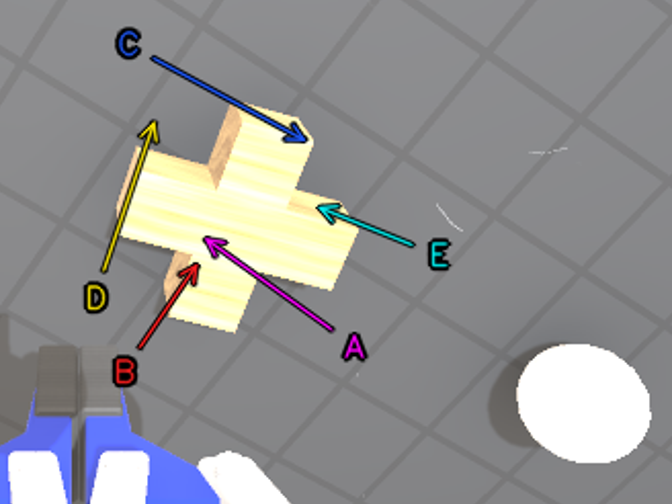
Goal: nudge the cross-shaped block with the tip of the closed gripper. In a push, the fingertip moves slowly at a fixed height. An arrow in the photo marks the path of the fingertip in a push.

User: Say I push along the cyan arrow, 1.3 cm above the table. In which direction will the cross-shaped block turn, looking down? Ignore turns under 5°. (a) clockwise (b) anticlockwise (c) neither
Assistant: b
